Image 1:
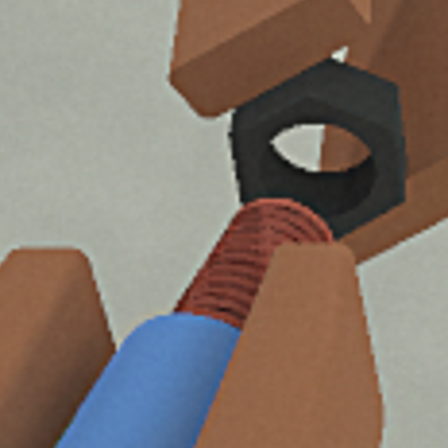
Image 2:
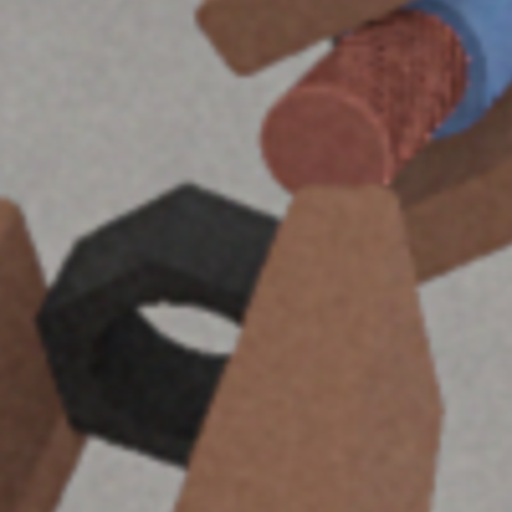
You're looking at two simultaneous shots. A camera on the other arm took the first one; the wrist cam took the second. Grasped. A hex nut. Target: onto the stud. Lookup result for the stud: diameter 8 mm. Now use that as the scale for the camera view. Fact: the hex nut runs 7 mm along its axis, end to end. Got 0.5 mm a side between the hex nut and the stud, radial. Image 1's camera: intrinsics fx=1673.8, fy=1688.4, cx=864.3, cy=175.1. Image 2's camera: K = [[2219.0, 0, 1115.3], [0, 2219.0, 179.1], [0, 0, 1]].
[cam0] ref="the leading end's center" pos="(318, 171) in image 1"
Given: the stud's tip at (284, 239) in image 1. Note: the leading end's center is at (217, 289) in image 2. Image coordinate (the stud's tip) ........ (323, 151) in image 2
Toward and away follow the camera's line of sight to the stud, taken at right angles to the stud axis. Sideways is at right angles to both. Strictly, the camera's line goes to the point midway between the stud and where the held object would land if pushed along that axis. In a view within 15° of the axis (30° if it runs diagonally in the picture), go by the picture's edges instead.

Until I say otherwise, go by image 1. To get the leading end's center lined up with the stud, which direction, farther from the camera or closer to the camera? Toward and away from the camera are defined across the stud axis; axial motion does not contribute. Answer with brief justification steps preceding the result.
Image 1: leading end at (318, 171), stud at (284, 239)
Image 2: leading end at (217, 289), stud at (323, 151)
Let g be the gap along the axis, d the offset away from image 1's camera, and s the offset to the right in image 1
s ≈ -0.3 mm
In image 1 it looks 6.0 mm out along the axis: 0.67 g - 0.75 d = 6.0
In image 2 it looks 9.0 mm out along the axis: 0.52 g + 0.82 d + 0.22 s = 9.0
Solving: g = 12.5 mm, d = 3.1 mm
Final answer: closer
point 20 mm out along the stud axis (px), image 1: (366, 98)
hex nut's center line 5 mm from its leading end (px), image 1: (322, 138)
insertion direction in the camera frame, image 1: [-0.06, 0.56, -0.83]
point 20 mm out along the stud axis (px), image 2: (171, 304)
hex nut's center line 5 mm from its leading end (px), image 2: (192, 350)
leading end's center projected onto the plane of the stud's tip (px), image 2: (307, 195)
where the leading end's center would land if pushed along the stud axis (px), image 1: (263, 265)
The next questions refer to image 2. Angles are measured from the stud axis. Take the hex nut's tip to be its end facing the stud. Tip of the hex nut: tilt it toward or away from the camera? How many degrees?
Away, 5°
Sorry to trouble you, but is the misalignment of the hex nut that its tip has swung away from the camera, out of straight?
No
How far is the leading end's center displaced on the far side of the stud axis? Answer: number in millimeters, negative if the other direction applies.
2.9
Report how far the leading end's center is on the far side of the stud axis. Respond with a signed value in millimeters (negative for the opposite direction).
2.9
